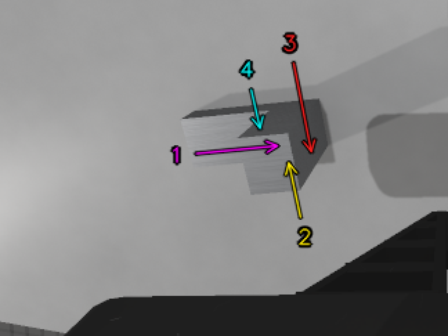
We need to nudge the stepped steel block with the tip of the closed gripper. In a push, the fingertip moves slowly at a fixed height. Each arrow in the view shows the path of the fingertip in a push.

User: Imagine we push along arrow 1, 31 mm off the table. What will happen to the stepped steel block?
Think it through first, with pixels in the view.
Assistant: The push goes from (196, 153) to (277, 145).
In the view, it goes mostly right.
The center of mass is at (268, 139). Projected to the push's height, it's at (261, 147).
The push's line passes through the center of mass.
Pushing right, through the center of mass, slides it with almost no turn.
Answer: It slides along with almost no turn.
